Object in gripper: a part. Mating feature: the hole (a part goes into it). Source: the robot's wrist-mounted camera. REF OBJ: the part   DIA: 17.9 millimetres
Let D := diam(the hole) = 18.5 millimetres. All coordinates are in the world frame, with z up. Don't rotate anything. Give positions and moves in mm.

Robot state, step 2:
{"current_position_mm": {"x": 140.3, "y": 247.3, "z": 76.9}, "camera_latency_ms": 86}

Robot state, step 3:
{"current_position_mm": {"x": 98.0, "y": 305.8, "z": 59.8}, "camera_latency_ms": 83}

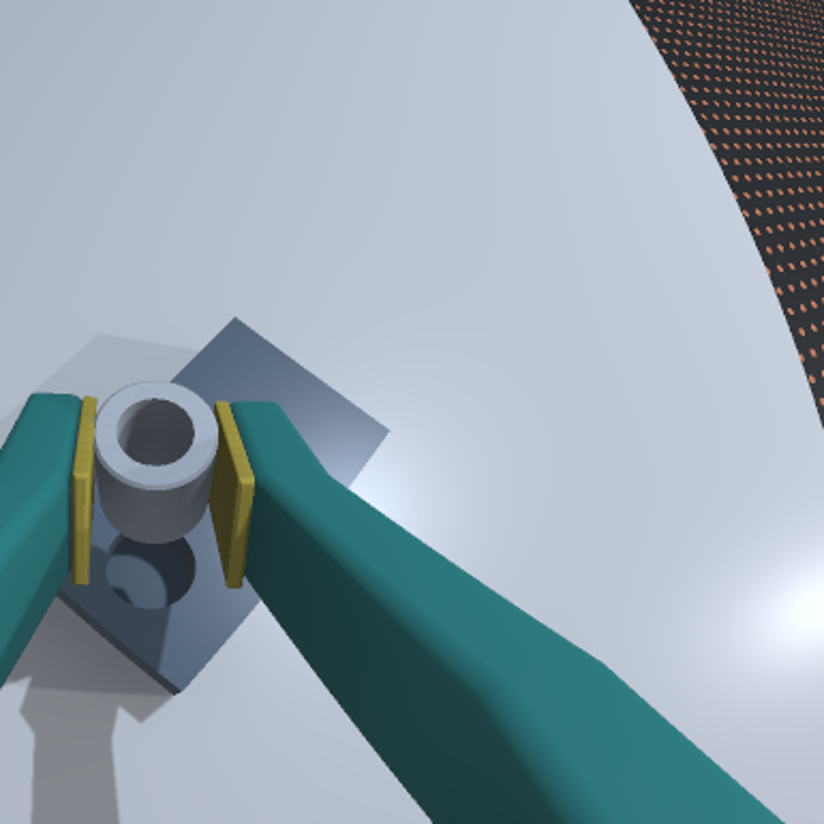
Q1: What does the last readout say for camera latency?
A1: 83 ms

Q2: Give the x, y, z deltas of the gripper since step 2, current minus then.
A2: {"x": -42.3, "y": 58.5, "z": -17.1}

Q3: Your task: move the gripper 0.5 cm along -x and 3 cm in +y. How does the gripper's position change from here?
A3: {"x": -5.0, "y": 30.0, "z": 0.0}
